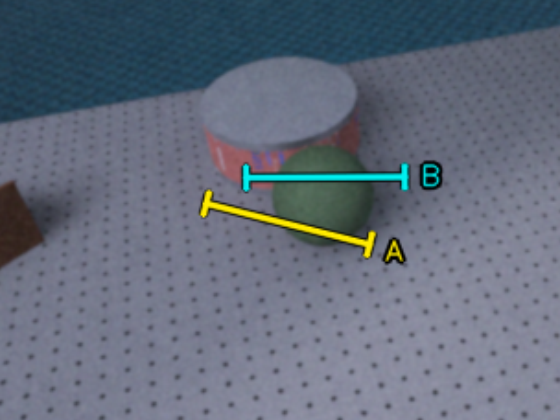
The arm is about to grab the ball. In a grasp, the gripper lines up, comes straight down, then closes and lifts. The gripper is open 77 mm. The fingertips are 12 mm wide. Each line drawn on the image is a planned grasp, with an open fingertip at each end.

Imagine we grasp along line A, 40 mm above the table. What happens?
The fingers miss it, and close on air.
